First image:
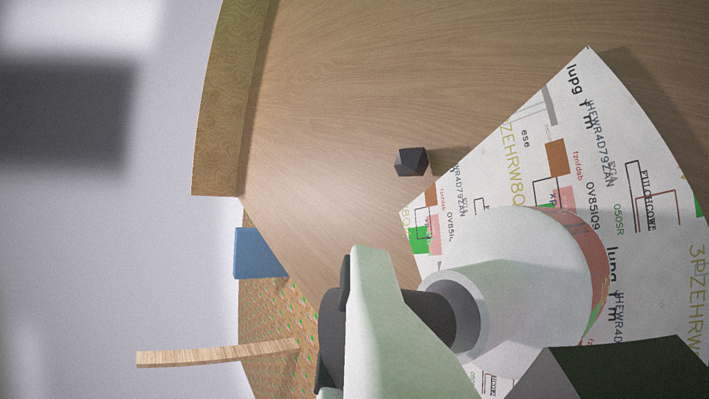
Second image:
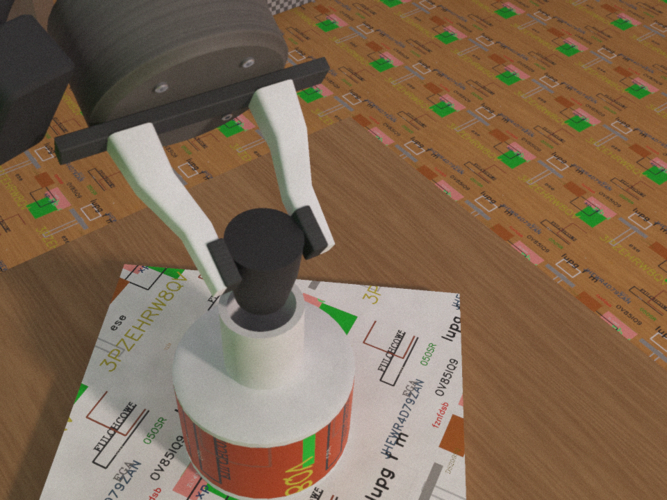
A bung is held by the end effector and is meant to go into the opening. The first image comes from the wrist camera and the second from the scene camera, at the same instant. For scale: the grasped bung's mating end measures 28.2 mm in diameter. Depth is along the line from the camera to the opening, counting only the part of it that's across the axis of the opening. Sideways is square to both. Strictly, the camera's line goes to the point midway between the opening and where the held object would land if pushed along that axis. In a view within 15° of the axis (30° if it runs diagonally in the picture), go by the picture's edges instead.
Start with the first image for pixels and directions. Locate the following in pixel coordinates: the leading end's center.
[433, 323]
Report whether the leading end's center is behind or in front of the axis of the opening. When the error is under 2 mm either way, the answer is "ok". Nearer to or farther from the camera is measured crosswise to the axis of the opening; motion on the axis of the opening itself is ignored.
ok
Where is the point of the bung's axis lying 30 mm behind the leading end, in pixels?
[353, 337]
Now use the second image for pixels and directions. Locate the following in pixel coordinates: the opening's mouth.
[261, 304]
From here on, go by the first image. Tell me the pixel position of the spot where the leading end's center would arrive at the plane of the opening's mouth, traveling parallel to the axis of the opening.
[447, 318]
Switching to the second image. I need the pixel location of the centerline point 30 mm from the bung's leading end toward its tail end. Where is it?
[263, 247]
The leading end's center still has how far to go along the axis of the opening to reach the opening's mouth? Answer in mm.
7 mm
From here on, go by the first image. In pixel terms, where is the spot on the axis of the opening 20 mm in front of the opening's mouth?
[405, 332]
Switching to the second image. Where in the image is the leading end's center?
[261, 292]
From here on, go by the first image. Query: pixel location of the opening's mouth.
[447, 319]
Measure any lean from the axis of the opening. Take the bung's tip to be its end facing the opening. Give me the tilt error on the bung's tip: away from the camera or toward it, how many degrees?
Toward the camera, 4°
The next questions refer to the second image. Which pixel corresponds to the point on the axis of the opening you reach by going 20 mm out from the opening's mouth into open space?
[260, 271]
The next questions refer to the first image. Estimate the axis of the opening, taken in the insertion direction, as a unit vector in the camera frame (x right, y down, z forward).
[0.83, 0.04, 0.55]
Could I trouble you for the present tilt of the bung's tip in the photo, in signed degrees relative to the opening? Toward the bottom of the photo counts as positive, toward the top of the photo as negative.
+5°
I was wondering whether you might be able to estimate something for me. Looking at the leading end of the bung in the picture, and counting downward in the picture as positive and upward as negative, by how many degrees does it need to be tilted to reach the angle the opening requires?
-5°
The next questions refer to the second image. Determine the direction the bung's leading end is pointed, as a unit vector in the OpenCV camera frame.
[-0.10, 0.61, 0.78]
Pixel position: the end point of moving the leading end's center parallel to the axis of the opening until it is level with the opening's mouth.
[261, 304]
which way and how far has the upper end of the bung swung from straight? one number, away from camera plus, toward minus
-6°
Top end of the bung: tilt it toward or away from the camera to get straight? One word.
away
